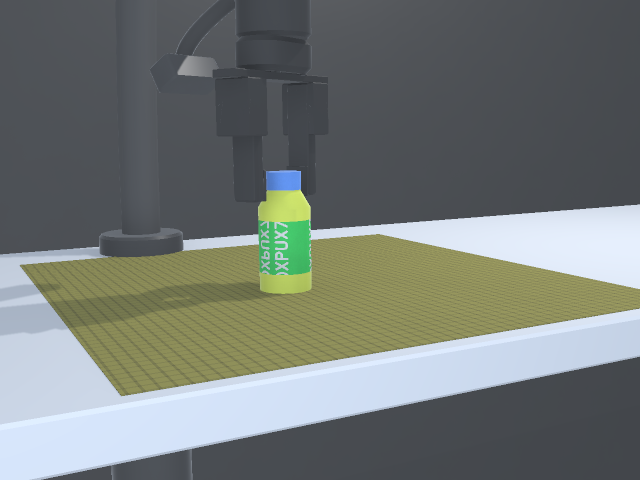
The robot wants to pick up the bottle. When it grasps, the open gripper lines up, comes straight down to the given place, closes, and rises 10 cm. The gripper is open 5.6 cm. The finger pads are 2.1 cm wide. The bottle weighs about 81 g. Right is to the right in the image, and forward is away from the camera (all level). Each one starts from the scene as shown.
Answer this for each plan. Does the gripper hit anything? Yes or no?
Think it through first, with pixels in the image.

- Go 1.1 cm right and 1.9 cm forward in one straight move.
Path of the gripper's tip: (277, 198) to (292, 195)
Height above the table: 7.4 cm to 7.4 cm
After 0.7 cm, a finger hits the bottle at (271, 199).
Answer: Yes

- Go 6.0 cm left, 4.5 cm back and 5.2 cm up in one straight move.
Path of the gripper's tip: (277, 198) to (192, 135)
Height above the table: 7.4 cm to 12.5 cm
After 2.5 cm, a finger hits the bottle at (286, 170).
Answer: Yes

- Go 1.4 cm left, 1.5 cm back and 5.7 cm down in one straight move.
Path of the gripper's tip: (277, 198) to (260, 270)
Height above the table: 7.4 cm to 1.7 cm
After 3.2 cm, a finger hits the bottle at (298, 204).
Answer: Yes
